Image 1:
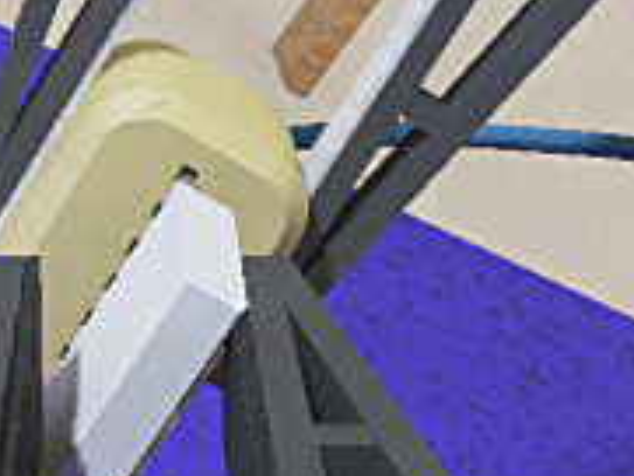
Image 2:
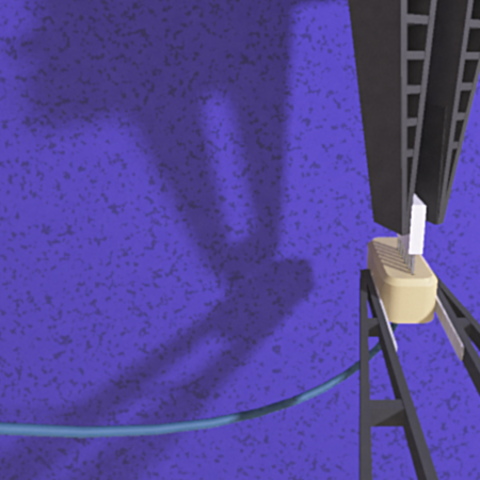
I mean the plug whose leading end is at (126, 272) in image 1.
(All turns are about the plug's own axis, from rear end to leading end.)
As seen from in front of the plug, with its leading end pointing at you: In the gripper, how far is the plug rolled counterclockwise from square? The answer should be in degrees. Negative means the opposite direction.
31

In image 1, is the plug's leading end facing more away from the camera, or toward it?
away

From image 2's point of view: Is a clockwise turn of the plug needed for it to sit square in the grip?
no

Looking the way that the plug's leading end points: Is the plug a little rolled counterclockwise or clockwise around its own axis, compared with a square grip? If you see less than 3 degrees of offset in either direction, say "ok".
clockwise

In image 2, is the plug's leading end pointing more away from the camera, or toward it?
away
